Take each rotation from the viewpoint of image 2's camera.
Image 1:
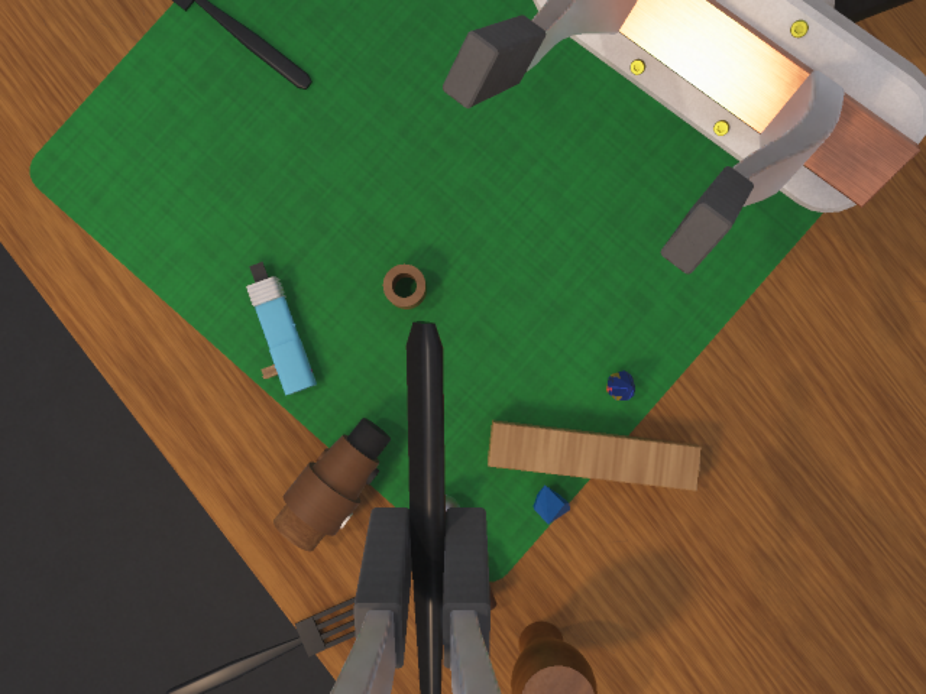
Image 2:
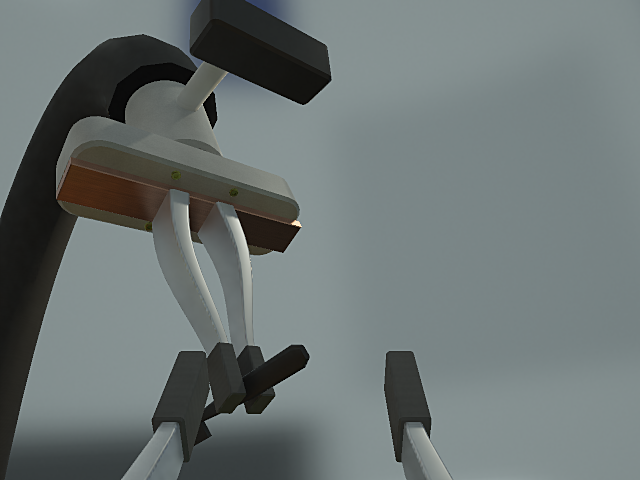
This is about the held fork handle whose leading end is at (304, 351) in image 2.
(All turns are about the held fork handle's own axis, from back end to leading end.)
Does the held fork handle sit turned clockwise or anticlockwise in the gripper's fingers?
anticlockwise
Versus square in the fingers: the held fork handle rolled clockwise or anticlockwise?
anticlockwise
